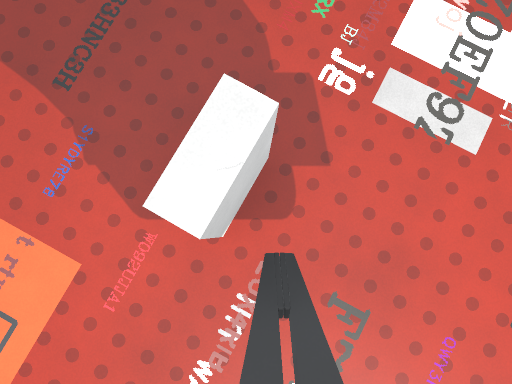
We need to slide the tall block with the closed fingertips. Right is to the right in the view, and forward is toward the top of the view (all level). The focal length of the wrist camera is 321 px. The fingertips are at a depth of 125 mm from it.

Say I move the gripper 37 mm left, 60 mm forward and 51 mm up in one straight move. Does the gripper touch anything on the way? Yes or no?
Yes
